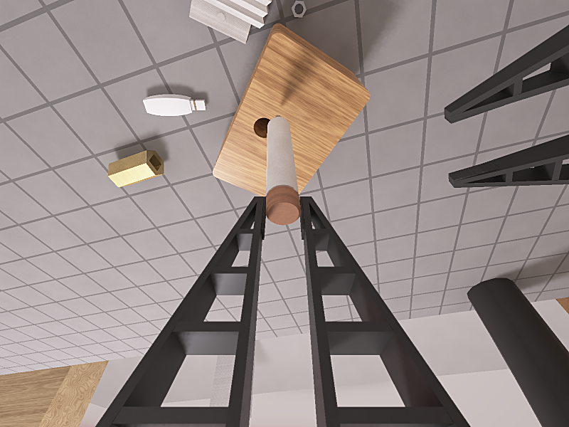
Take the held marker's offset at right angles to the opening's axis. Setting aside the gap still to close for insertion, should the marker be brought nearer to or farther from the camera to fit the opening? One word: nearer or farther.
farther
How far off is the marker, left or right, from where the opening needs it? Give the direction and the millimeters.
9.7 mm right
